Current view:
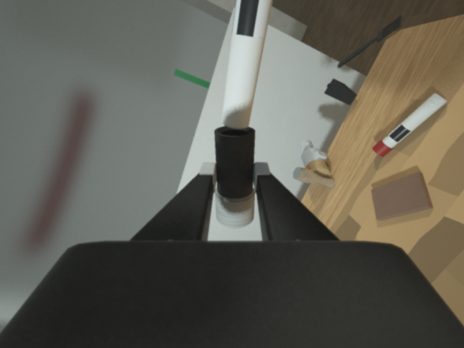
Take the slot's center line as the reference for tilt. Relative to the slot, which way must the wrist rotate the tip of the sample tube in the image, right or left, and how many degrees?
Right, 9 degrees
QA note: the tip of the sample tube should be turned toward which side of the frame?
Right
